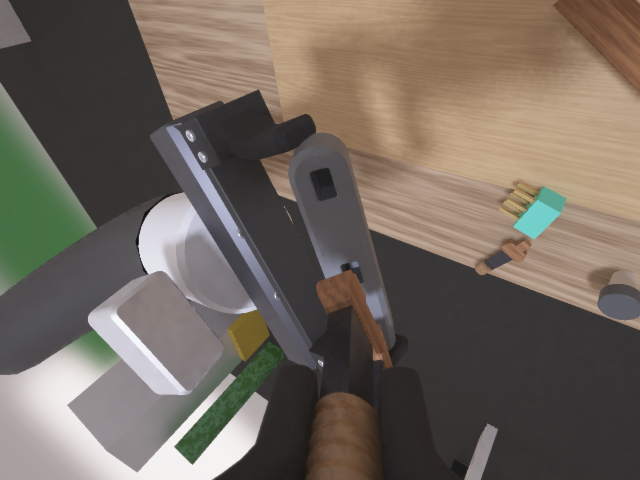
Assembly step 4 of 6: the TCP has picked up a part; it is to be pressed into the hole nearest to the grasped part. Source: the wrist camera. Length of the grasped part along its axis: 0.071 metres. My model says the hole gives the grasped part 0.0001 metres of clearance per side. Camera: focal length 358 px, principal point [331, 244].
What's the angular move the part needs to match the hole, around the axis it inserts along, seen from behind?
9 degrees clockwise
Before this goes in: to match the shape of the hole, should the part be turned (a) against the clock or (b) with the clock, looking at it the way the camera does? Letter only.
b
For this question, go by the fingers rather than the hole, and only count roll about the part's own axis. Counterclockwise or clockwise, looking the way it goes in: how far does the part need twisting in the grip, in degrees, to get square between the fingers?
clockwise, 22 degrees
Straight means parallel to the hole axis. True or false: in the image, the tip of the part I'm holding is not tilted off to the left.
True
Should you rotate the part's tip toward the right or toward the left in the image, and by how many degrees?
Toward the left, 2°
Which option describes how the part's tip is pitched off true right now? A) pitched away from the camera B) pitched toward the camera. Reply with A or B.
A
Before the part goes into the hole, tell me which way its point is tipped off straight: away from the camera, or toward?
Away
